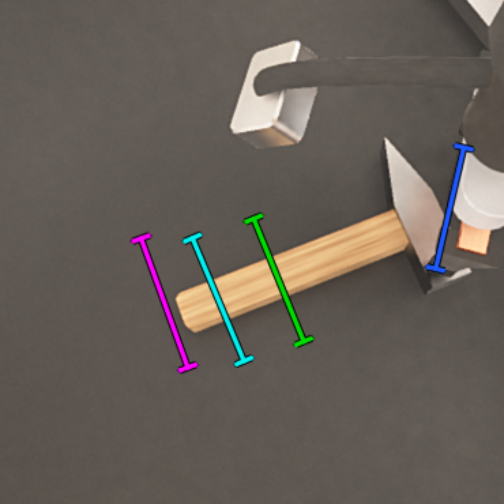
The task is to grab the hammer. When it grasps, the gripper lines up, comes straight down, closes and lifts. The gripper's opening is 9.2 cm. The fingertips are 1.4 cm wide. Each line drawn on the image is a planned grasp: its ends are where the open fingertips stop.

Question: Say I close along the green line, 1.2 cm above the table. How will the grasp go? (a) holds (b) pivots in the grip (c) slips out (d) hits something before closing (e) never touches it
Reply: b
